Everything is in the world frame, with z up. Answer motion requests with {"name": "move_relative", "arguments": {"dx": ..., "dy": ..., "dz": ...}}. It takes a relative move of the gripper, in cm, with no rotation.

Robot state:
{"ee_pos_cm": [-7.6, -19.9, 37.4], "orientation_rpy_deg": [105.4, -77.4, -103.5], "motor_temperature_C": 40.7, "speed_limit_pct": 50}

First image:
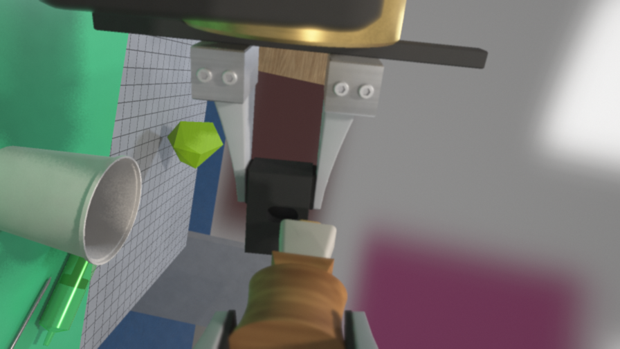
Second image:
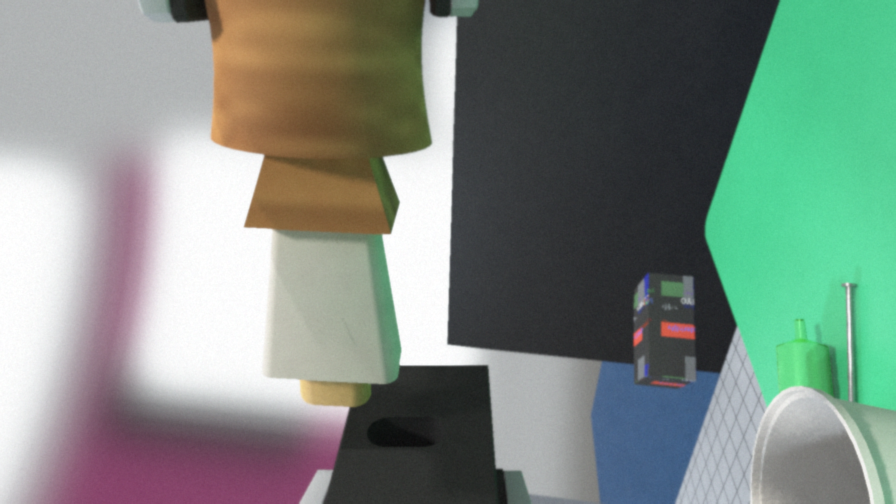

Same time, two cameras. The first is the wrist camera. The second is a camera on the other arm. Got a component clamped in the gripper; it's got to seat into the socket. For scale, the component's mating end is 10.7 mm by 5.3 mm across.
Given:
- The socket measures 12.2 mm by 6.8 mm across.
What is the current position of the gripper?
[-7.6, -19.9, 37.4]
